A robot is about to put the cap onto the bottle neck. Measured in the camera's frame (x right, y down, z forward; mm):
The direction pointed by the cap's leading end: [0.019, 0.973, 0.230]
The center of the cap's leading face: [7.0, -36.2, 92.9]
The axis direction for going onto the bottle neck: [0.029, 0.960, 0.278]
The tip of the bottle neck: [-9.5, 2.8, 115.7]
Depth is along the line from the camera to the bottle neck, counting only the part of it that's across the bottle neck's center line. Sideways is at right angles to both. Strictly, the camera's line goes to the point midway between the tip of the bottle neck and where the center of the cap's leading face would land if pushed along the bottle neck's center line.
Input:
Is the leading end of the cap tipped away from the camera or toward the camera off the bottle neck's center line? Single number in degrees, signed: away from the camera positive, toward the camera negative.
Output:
-3

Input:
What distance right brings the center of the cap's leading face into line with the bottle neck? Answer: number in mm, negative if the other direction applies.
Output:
-17.6

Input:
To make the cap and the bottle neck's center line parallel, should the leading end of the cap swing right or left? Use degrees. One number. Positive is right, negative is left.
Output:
+1

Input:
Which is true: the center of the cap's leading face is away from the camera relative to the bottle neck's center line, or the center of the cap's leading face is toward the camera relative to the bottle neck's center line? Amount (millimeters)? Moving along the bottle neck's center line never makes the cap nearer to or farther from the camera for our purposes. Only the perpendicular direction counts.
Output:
Toward, 11.3 mm
